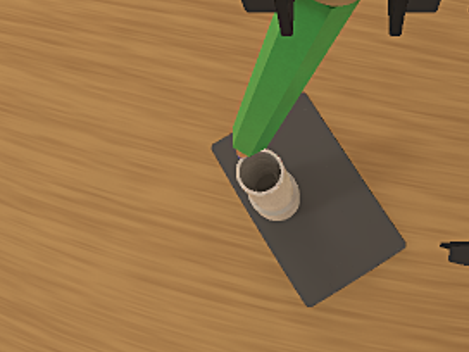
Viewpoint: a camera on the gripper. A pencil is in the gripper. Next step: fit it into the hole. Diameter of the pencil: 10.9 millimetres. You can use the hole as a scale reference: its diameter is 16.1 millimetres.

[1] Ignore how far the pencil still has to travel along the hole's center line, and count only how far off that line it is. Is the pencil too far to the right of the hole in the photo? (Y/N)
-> N
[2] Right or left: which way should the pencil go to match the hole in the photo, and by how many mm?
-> Right, 1.1 mm
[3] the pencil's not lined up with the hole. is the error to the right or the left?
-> to the left
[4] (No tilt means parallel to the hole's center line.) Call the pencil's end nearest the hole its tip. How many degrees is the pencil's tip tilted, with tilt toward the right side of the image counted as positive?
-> -15°
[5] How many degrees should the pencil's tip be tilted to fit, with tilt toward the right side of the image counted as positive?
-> 15°
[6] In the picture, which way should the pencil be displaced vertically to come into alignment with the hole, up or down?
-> Up
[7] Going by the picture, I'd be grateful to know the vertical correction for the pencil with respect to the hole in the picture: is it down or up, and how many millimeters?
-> Up, 3.5 mm
